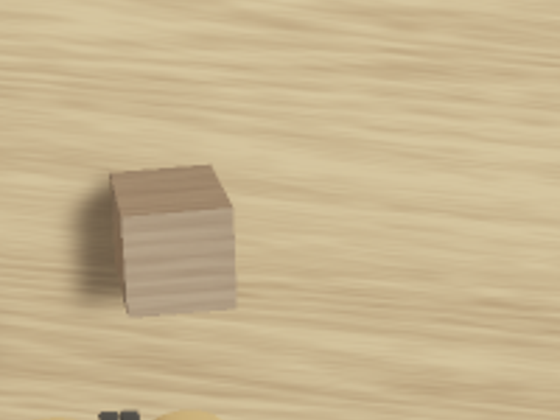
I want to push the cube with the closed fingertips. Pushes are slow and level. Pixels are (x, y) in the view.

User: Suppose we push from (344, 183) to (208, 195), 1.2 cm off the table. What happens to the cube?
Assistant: It slides, and turns counterclockwise by about 45° (seen from above).
